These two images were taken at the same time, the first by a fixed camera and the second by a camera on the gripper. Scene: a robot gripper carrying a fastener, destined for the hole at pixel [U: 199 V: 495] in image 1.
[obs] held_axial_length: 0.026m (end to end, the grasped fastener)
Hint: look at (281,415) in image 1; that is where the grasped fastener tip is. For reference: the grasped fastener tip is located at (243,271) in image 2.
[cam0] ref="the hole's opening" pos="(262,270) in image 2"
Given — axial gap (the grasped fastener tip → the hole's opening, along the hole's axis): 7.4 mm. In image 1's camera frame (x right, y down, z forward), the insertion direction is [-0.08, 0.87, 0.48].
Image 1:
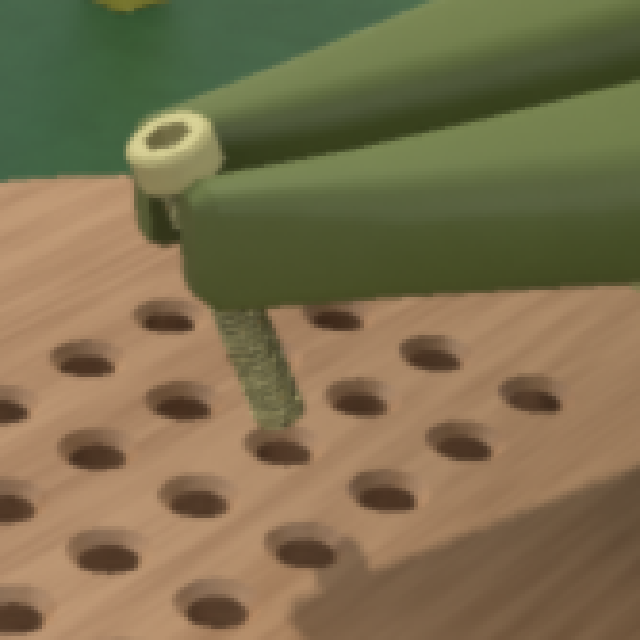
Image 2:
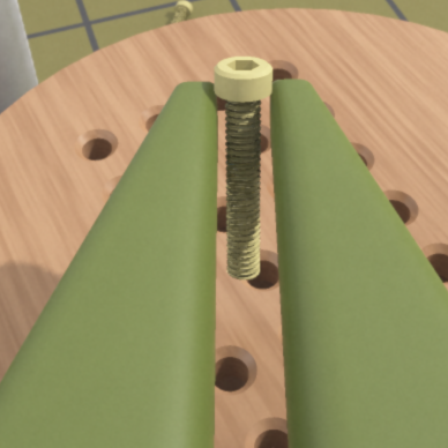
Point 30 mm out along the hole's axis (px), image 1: (213,134)
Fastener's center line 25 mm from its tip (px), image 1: (170,144)
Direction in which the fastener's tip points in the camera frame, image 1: [0.26, 0.76, 0.59]
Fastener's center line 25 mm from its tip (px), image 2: (243,72)
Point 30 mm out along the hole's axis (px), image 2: (262,102)
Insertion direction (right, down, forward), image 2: [0.03, 0.71, 0.70]
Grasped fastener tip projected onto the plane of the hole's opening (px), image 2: (244,306)
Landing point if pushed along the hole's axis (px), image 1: (276,498)

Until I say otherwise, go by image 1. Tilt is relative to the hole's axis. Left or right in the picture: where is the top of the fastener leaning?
Left

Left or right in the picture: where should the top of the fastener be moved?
Right

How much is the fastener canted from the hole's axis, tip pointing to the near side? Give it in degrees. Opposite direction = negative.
-8

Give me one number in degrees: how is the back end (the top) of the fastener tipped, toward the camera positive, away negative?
+8°

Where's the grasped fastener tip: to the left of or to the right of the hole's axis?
Right

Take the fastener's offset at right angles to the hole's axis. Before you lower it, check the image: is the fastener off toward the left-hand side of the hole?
No
